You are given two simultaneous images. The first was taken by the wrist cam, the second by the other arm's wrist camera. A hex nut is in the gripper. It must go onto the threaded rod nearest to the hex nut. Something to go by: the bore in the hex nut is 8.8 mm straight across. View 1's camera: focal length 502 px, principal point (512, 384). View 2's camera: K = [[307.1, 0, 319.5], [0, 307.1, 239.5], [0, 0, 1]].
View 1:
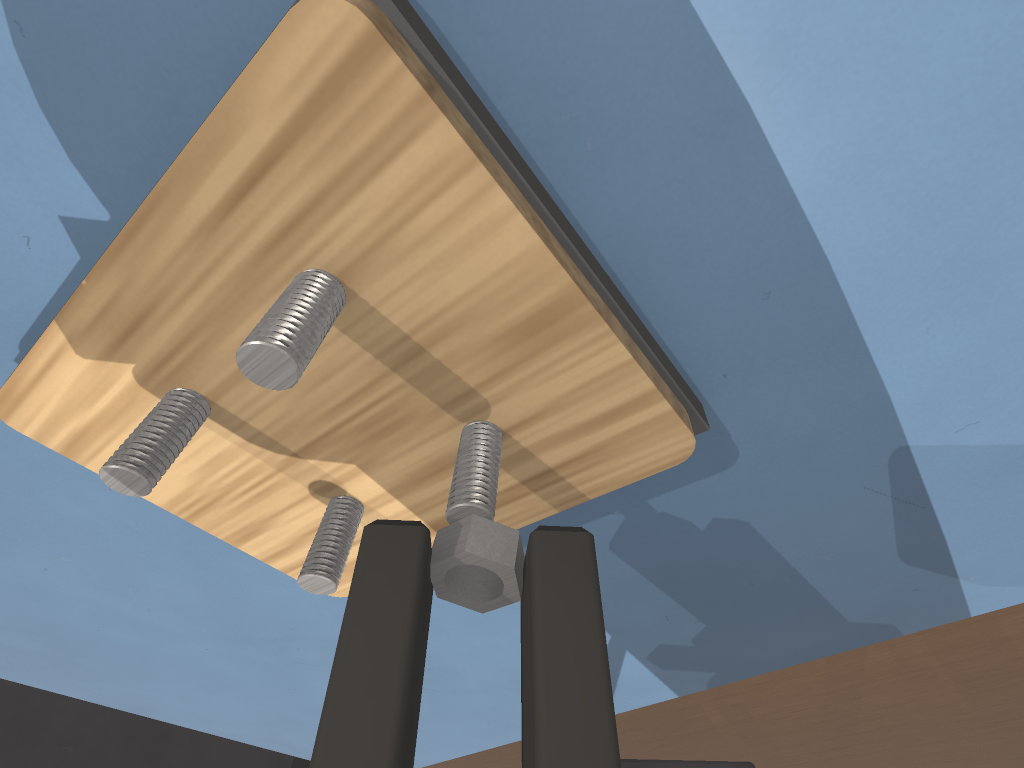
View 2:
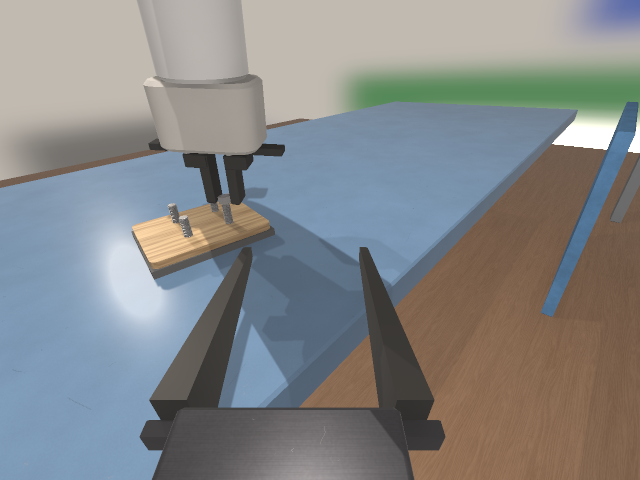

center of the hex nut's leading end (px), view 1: (482, 545)
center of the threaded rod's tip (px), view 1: (469, 519)
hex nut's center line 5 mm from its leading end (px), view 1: (476, 573)
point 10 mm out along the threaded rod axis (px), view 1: (460, 578)
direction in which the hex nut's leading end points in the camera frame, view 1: [0.13, -0.56, 0.82]
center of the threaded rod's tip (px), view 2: (225, 205)
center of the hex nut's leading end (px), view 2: (226, 202)
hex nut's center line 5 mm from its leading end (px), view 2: (225, 197)
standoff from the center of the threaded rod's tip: 3 mm
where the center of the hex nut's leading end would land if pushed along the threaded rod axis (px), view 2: (227, 205)
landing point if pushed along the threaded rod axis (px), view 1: (484, 527)
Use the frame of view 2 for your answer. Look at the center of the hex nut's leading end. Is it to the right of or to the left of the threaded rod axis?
right
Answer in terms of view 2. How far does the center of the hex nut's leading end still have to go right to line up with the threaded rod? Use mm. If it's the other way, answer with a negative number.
-2
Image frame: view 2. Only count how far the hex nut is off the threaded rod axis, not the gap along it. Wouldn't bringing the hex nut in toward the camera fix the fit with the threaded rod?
No
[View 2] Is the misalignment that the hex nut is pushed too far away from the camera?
No
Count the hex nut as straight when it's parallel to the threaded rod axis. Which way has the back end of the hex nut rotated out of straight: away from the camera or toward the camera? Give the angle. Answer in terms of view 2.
Away from the camera, 7°
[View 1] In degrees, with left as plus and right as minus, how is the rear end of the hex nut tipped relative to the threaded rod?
+4°
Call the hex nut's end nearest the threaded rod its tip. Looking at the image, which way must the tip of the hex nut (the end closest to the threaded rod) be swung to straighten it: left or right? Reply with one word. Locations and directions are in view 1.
left
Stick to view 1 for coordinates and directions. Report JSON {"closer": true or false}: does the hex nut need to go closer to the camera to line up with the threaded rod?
{"closer": true}
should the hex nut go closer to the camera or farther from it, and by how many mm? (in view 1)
closer to the camera, 2 mm
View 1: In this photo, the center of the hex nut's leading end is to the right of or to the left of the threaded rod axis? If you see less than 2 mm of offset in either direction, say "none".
right
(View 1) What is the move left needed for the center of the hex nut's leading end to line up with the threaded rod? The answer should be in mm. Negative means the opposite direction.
+3
